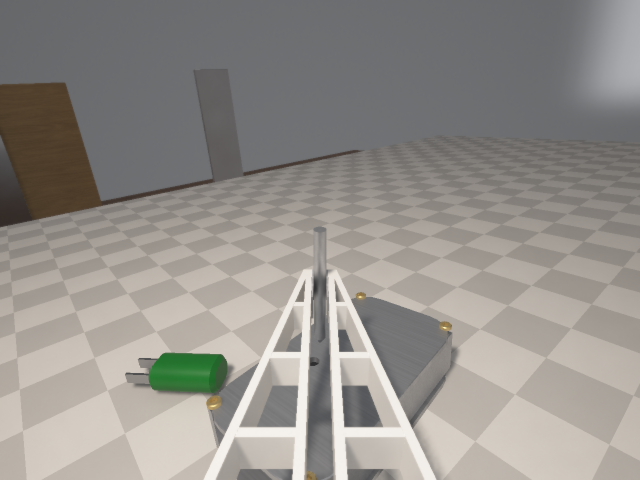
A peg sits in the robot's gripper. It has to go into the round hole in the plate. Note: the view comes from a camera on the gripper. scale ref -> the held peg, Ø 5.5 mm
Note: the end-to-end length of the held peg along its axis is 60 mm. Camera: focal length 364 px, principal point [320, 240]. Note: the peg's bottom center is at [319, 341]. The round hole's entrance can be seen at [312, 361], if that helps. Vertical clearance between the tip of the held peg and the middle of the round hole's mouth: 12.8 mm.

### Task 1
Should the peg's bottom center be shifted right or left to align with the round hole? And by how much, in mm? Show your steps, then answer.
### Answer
Bottom at [319, 341], round hole at [312, 361]
Gap along the axis ≈ 12.8 mm
Pushed straight in, it lands at [321, 362]
Its miss has a component of 8.7 px right
Scale that way ≈ 2.02 px/mm
Offset = 8.7 / 2.02 = 4.3 mm
=> left, 4.3 mm

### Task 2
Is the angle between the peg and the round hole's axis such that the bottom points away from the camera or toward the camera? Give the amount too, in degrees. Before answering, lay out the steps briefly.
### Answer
If it were straight, the peg would be seen about 53° from end-on
It's seen about 47° from end-on
Its top leans 53 - 47 = 6° toward the camera, so its bottom points away from the camera
=> away, 6°

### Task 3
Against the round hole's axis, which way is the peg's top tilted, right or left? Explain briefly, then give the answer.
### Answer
Bottom at [319, 341]
50 mm back along its center line: [319, 250]
If it were straight, that would be at [311, 245]
The difference has a component of 7.5 px right
At about 2.35 px/mm, that's 7.5 / 2.35 = 3.2 mm
Its top leans asin(3.2 / 50) = 4° that way, so its bottom points left
=> right
